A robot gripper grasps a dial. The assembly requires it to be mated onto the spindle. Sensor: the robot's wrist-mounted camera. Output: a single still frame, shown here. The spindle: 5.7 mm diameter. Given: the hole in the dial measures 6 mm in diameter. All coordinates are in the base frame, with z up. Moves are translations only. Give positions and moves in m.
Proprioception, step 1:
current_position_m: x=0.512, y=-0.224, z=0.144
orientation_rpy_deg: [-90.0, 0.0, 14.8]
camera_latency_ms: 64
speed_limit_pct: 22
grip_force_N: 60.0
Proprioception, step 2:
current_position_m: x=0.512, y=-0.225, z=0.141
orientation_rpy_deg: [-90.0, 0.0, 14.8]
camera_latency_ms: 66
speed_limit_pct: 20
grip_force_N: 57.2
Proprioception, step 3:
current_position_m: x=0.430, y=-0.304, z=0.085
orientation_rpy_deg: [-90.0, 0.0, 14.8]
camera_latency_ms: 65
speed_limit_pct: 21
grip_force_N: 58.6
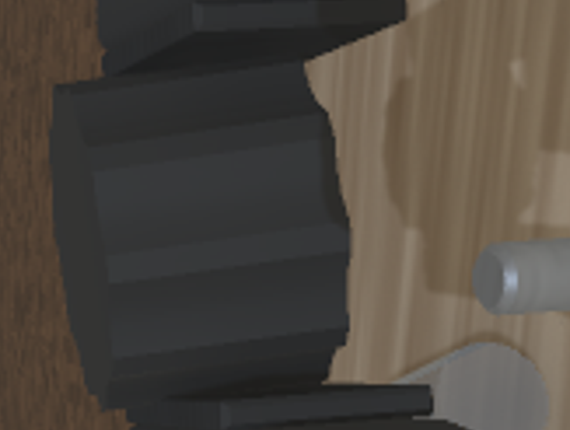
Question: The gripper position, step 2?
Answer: x=0.512, y=-0.225, z=0.141
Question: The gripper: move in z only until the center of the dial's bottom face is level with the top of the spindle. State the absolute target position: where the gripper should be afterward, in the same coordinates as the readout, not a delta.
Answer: x=0.430, y=-0.304, z=0.070
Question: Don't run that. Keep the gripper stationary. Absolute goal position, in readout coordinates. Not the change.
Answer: x=0.430, y=-0.304, z=0.085
